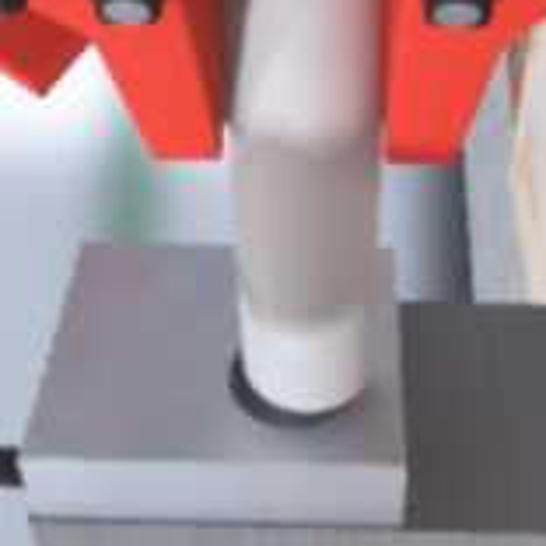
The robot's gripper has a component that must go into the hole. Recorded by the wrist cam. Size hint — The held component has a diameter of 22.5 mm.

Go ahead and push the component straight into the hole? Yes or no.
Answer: No. Shift the component 2.7 mm left. Then guide it straight in.

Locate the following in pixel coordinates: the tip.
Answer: (308, 357)

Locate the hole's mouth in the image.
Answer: (293, 374)

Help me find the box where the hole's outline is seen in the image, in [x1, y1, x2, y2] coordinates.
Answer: [228, 325, 357, 428]

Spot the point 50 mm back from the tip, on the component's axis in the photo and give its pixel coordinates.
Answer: (305, 133)

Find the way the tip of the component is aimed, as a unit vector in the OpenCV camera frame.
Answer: [0.01, 0.78, 0.62]

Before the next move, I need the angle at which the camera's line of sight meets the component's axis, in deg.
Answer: 39.4°

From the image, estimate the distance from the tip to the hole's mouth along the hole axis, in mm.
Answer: 4.8 mm

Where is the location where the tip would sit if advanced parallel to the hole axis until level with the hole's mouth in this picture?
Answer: (308, 375)

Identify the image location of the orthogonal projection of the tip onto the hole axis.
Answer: (292, 357)

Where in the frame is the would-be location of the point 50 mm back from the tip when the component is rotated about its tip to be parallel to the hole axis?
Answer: (306, 133)
